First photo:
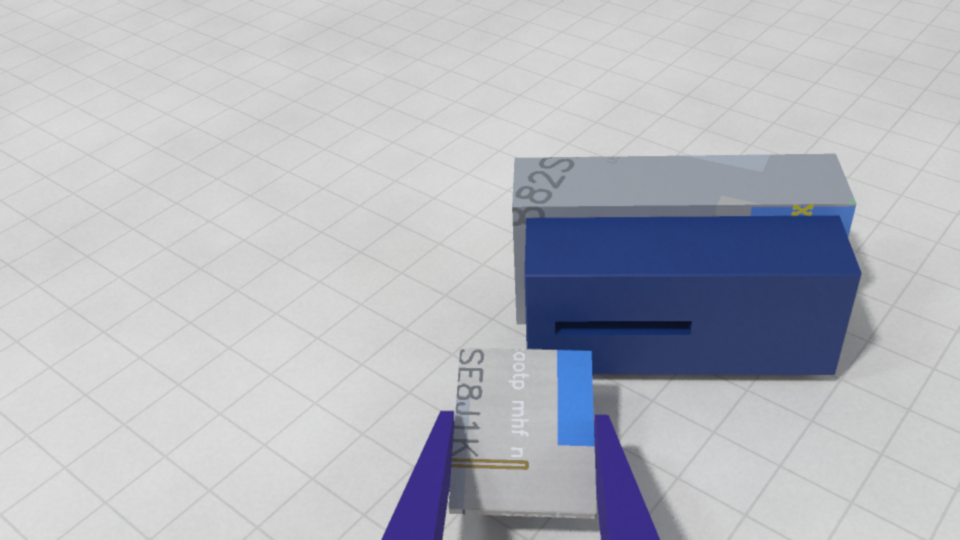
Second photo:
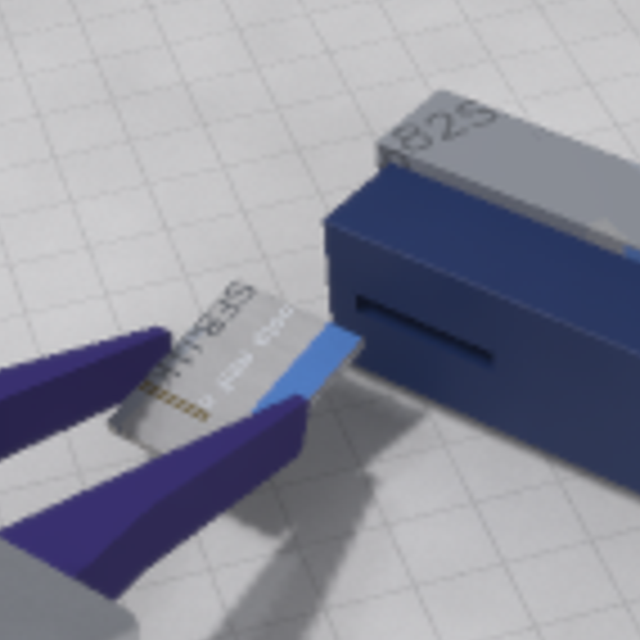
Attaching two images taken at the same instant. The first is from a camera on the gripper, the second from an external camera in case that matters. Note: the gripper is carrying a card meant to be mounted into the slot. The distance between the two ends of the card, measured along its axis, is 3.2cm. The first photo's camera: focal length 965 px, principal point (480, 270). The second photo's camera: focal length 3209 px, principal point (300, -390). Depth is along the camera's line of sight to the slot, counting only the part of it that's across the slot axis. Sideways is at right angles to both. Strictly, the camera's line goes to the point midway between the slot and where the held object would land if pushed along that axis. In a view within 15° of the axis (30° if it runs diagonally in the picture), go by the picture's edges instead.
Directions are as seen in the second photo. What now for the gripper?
Swing the card's back end 6 deg toward the top of the picture and 8 deg nearer to the camera, pivoting on its leading end. Roll it 2 deg anticlockwise, as seen from its back end. Shift the card 14.3 mm toward the bottom of the picture and 11.1 mm nearer to the camera. Then push it straight in.
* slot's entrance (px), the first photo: (622, 328)
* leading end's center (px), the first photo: (525, 352)
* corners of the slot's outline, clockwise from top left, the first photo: (554, 321), (692, 321), (690, 335), (554, 334)
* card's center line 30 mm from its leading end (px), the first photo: (522, 502)
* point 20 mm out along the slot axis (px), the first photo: (629, 408)
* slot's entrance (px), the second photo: (423, 332)
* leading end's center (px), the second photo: (299, 311)
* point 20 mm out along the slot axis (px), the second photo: (342, 406)
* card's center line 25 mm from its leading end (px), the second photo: (198, 426)
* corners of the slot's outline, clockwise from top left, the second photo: (354, 292), (492, 353), (493, 372), (356, 311)
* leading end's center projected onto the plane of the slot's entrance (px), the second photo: (327, 288)
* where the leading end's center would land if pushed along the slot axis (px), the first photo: (526, 326)

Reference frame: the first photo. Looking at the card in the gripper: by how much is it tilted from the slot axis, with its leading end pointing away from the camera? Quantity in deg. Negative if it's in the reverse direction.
-10

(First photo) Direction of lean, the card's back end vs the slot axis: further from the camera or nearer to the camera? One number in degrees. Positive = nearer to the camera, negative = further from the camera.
-10
